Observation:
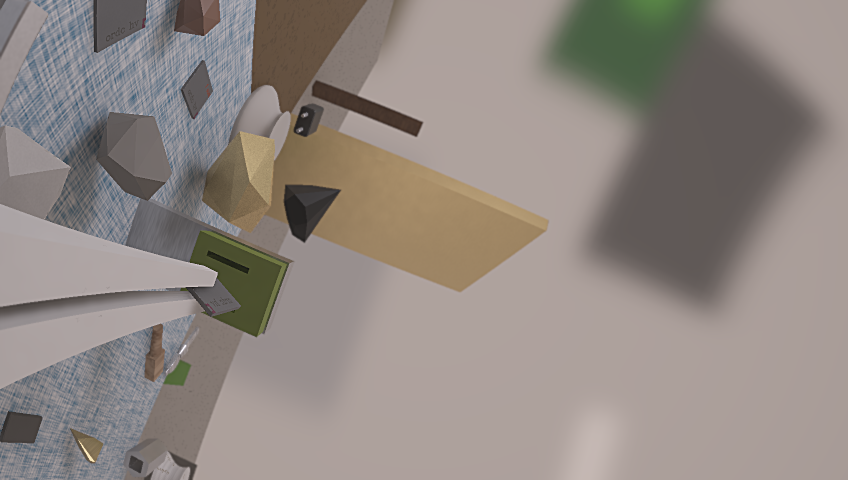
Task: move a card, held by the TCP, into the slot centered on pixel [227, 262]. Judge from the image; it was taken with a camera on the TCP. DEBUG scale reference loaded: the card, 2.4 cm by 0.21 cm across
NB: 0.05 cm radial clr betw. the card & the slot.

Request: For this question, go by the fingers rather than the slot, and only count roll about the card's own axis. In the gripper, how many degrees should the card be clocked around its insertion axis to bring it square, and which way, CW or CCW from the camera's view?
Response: 24° CCW
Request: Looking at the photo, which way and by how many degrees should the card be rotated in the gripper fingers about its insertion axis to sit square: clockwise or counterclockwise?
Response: counterclockwise, 24°
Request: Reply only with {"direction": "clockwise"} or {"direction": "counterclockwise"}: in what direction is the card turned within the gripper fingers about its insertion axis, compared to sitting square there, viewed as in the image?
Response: {"direction": "clockwise"}
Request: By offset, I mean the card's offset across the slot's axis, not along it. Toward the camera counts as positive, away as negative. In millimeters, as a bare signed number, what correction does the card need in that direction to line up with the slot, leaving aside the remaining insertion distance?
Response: -4.5
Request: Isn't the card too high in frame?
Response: No
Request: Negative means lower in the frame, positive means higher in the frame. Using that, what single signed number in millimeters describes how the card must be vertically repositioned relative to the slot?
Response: +11.4 mm
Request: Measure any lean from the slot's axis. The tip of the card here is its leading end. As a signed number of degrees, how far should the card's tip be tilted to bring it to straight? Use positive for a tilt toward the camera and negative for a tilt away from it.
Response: -2°
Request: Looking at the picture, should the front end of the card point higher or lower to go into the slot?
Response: higher
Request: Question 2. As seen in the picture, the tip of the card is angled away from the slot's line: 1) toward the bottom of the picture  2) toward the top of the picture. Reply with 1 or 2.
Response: 1
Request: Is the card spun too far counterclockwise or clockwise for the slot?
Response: Clockwise
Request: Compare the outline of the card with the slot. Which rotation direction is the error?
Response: Clockwise
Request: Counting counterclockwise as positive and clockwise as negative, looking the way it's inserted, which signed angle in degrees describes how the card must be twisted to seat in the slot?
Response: 24°
